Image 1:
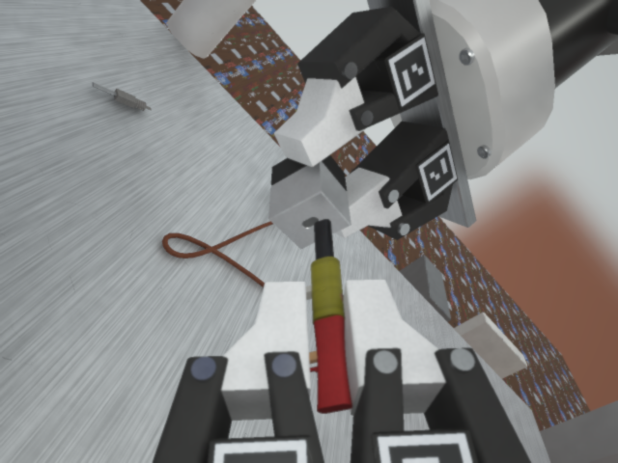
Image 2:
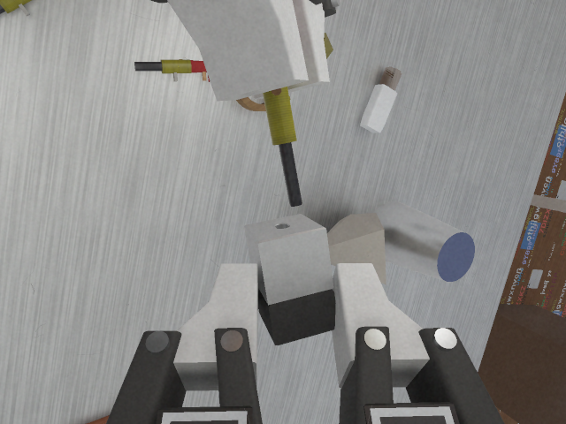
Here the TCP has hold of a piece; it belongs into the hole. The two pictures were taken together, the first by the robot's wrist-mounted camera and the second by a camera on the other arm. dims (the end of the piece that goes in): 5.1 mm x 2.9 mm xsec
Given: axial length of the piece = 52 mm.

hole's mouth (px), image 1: (310, 222)
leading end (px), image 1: (322, 223)
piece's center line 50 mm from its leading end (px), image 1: (333, 397)
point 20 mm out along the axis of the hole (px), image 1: (312, 273)
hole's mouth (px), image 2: (282, 225)
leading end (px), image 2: (295, 204)
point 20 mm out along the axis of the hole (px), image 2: (270, 148)
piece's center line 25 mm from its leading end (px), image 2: (276, 99)
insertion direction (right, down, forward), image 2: [0.14, 0.97, 0.21]
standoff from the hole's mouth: 6.2 mm
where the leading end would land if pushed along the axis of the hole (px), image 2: (299, 228)
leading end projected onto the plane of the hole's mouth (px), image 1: (321, 208)
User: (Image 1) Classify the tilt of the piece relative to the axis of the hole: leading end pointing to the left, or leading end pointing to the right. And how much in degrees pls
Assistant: 0°
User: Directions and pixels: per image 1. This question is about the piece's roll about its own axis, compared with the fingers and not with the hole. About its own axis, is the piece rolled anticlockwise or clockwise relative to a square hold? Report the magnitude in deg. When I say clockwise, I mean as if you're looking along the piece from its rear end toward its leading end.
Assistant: anticlockwise, 26°
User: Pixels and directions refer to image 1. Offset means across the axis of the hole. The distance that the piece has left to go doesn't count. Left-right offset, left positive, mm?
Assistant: -3.6 mm
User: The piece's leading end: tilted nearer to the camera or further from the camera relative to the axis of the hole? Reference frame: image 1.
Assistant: nearer
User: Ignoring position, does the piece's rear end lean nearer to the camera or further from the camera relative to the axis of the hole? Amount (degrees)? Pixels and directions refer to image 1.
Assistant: further, 2°
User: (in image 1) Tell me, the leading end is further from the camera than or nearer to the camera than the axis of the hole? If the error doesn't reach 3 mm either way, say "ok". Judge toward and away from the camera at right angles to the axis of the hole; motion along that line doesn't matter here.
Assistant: nearer
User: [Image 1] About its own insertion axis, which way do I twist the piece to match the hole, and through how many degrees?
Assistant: Counterclockwise, through 10 degrees.
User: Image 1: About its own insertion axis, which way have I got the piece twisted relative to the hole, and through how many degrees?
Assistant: Clockwise, through 10 degrees.
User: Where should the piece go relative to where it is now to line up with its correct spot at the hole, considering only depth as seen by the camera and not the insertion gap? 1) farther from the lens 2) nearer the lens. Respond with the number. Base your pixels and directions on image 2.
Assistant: 1
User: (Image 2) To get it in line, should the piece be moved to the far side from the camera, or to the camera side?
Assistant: To the far side from the camera, 5.1 mm.
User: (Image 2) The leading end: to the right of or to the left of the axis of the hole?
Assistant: right
